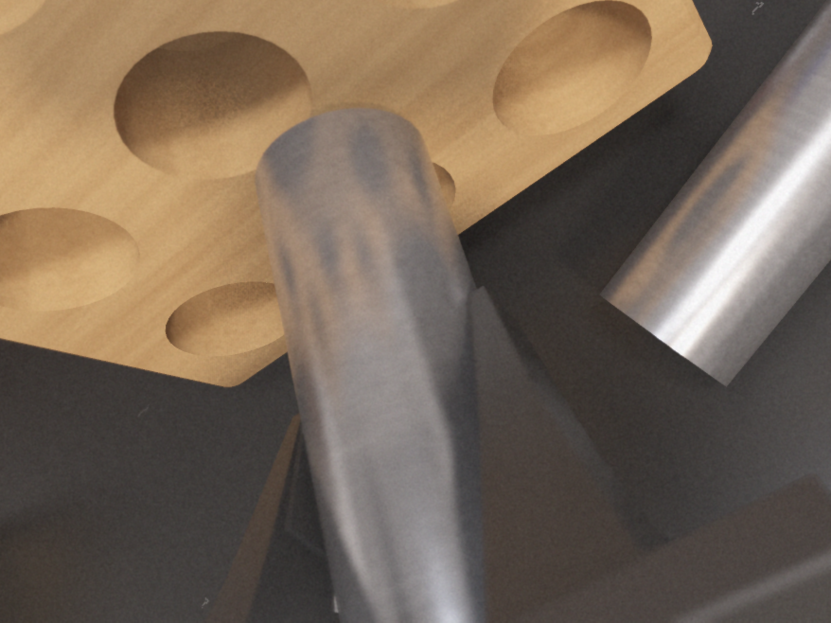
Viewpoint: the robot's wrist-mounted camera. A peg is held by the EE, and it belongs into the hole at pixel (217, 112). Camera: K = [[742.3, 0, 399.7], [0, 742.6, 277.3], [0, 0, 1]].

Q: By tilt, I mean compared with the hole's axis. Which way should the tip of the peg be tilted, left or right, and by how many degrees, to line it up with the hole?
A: Left, 3.2 degrees
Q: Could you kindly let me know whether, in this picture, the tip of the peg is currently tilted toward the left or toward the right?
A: The tip is tilted toward the right.
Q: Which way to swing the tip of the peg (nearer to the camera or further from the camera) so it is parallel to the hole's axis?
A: further
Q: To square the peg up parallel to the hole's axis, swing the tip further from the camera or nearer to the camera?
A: further
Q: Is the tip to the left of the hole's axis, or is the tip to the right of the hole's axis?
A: right
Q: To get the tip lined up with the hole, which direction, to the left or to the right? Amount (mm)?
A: 17.3 mm left
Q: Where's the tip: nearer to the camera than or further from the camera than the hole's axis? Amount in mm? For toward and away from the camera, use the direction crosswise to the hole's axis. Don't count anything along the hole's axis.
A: 14.2 mm further
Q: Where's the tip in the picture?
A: (342, 171)
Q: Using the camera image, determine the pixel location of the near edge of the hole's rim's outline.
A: (186, 35)
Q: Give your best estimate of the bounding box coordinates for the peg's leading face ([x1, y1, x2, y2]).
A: [255, 108, 426, 223]
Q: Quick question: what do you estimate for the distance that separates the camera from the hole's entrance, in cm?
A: 12.7 cm
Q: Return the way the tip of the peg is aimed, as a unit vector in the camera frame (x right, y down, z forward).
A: [-0.25, -0.84, 0.49]
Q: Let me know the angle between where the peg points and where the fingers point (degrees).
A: 30.7
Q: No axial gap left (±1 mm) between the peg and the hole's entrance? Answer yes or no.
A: no
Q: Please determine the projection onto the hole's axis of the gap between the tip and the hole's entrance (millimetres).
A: 7.1
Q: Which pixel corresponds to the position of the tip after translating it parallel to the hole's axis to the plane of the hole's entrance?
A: (332, 142)
